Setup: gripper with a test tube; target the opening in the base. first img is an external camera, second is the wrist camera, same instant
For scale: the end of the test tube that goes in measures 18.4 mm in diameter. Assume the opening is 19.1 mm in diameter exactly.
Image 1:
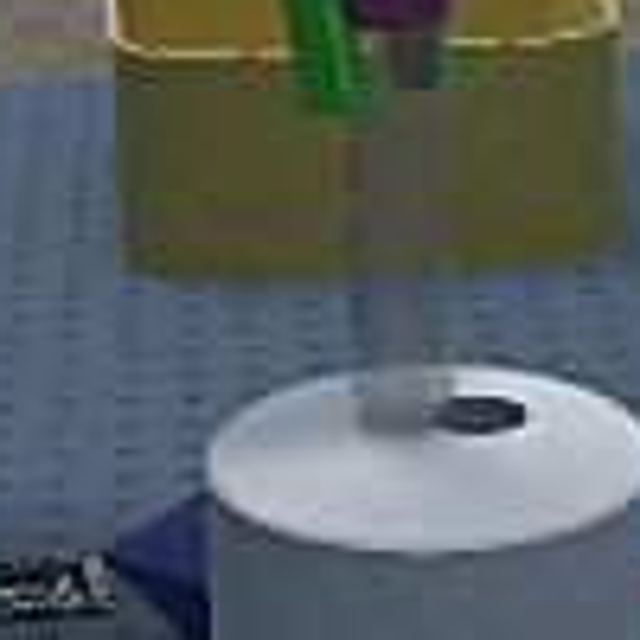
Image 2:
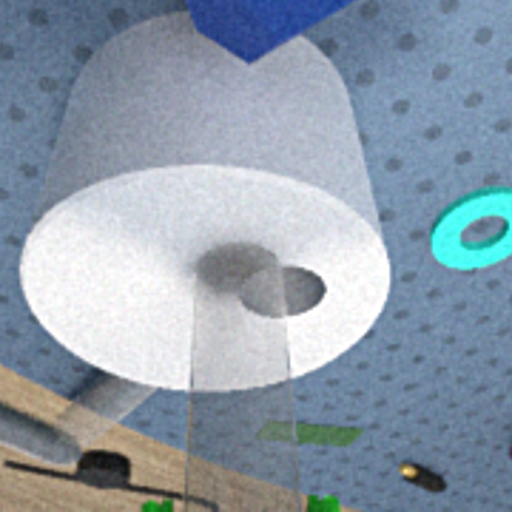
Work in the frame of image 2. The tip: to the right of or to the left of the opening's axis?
left
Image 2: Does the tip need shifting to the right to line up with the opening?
yes
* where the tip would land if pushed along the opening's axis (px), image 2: (238, 267)
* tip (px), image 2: (238, 269)
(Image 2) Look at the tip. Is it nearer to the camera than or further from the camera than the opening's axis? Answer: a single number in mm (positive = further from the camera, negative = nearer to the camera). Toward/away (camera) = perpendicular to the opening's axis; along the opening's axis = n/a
-9.8
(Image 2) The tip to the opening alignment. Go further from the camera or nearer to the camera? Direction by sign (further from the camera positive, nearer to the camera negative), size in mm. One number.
9.8
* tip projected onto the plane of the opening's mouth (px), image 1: (406, 418)
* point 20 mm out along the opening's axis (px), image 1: (476, 314)
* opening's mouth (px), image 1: (478, 414)
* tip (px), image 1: (406, 416)
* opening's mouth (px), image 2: (282, 293)
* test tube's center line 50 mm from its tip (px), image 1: (395, 158)
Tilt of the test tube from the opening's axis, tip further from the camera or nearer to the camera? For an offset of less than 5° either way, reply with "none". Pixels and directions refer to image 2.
none
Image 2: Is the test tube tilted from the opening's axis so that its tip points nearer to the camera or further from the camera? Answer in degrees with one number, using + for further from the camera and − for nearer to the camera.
2
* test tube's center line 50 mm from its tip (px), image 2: (242, 472)
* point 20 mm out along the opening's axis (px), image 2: (288, 365)
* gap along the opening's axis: 0.4 mm
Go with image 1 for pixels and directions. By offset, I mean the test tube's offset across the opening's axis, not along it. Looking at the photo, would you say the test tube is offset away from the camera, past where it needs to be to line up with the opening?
No
